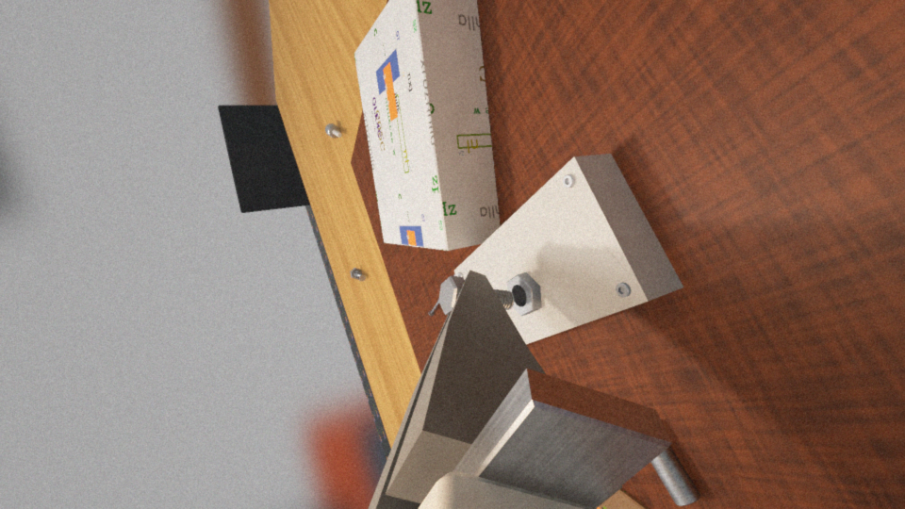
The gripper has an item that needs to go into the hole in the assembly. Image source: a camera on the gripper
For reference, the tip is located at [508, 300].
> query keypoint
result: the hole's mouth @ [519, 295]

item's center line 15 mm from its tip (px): [476, 297]
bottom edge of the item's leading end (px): [509, 310]
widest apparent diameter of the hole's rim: 23 px
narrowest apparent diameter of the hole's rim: 14 px
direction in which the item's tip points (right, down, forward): [0.89, 0.11, 0.44]
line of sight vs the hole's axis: 53°
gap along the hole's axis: 6 mm
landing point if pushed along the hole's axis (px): [519, 297]
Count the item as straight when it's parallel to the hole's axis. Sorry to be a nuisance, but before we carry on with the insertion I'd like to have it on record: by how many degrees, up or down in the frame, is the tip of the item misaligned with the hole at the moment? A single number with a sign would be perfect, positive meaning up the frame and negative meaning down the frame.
-17°
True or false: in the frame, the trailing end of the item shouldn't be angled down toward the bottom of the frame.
False
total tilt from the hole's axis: 18°
